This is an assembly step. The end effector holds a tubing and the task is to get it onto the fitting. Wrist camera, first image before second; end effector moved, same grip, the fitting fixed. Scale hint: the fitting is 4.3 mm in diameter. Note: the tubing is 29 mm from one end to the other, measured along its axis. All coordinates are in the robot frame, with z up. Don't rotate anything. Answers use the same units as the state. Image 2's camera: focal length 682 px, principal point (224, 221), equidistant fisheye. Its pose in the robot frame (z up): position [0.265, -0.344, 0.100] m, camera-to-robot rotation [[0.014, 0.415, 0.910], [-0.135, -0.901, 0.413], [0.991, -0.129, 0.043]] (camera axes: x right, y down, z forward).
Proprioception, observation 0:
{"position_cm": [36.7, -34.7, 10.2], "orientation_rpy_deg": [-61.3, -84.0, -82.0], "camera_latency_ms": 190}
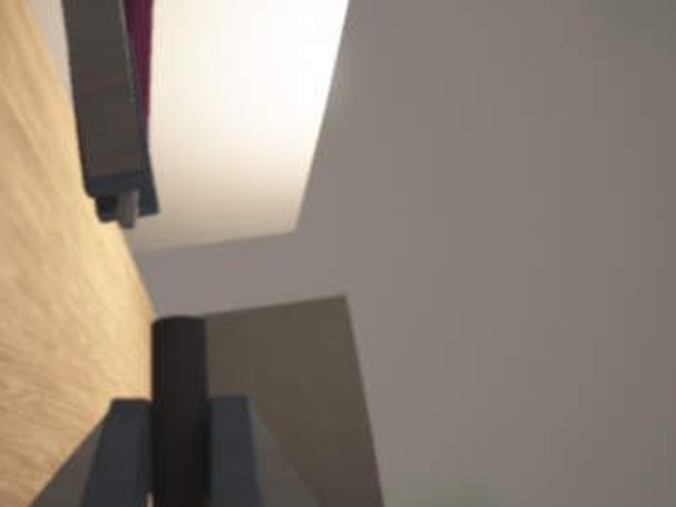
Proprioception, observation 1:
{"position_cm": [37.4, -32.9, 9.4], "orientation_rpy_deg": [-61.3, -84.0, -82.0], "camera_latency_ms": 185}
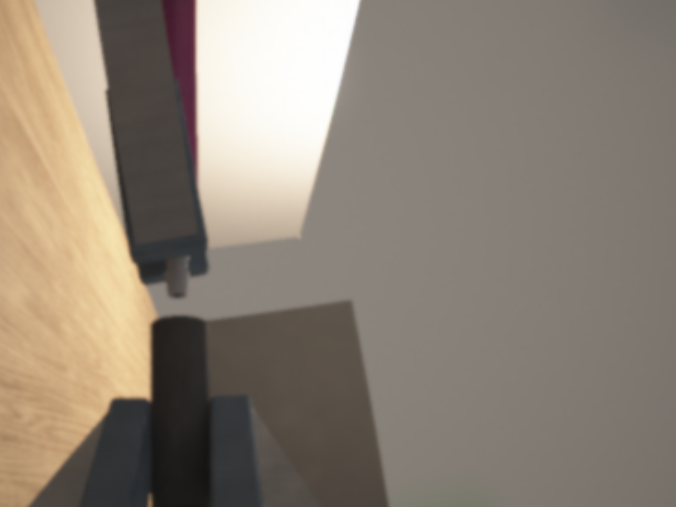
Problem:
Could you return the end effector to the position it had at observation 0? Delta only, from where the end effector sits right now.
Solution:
[-0.7, -1.8, 0.8]
